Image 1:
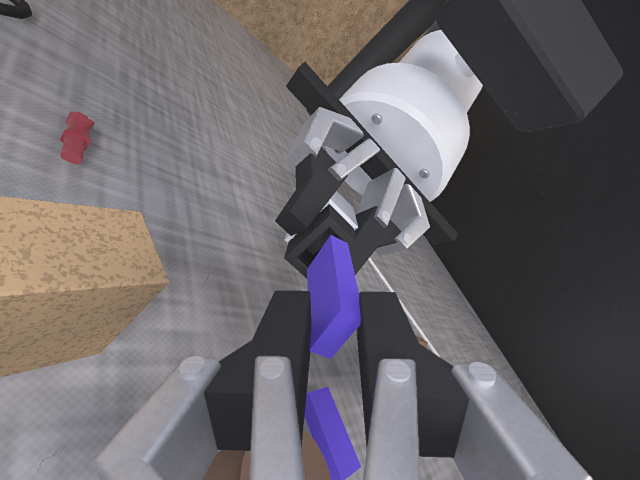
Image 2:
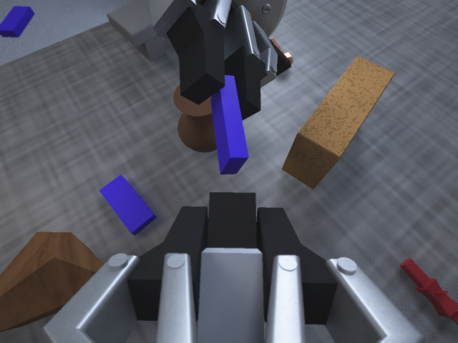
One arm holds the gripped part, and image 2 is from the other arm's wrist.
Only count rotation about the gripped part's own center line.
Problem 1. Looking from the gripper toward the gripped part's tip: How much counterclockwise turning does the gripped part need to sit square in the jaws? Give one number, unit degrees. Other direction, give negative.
31
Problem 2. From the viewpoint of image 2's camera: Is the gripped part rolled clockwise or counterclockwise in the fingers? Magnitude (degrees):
counterclockwise, 31°
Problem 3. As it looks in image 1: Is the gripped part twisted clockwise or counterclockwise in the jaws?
clockwise
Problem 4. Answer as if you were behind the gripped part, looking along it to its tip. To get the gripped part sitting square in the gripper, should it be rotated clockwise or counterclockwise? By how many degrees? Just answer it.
counterclockwise, 31°
